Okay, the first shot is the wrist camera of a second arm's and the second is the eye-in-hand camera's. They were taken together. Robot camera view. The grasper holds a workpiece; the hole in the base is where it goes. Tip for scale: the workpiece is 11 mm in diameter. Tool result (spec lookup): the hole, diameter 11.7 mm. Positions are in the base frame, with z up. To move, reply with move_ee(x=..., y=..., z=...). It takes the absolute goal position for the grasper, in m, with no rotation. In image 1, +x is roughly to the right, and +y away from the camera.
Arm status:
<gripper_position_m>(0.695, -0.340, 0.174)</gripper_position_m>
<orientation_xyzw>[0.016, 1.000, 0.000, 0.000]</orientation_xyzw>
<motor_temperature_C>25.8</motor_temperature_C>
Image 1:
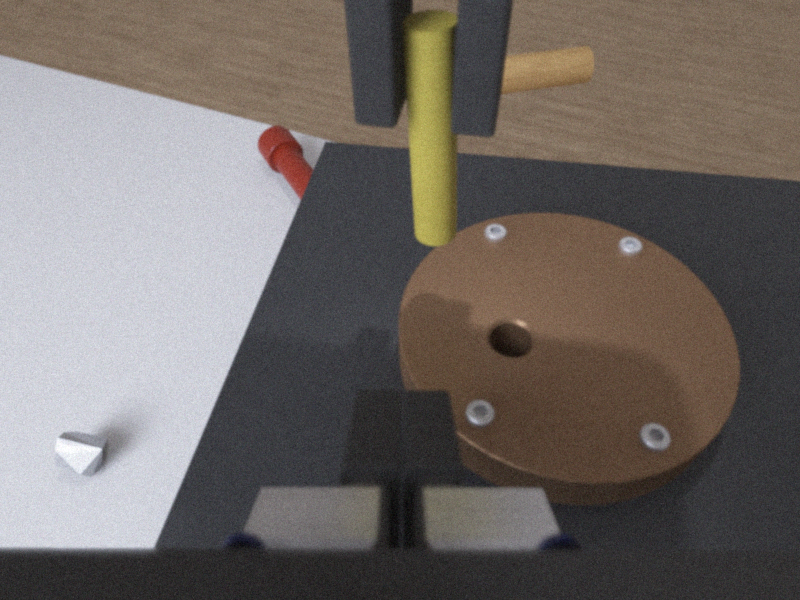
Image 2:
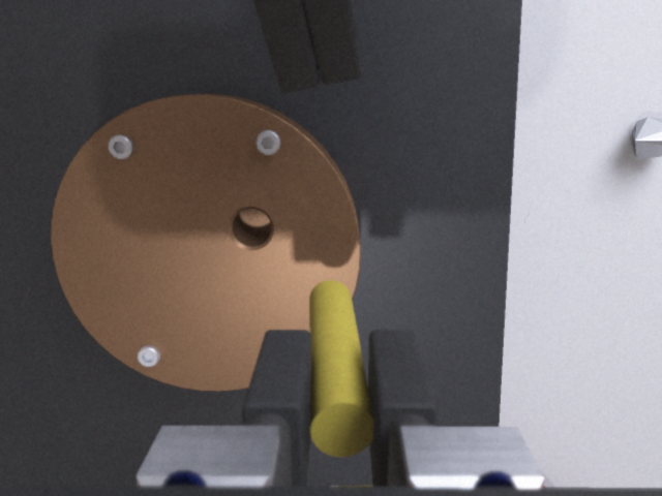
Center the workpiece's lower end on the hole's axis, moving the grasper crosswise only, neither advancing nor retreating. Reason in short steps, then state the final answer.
Now at (0.695, -0.340, 0.174)
Move by (0.023, -0.014, 0.000)
x: 0.695 + 0.023 = 0.718
y: -0.340 - 0.014 = -0.354
z: 0.174 + 0.000 = 0.174
Final answer: move_ee(x=0.718, y=-0.354, z=0.174)
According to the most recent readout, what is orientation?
[0.016, 1.000, 0.000, 0.000]
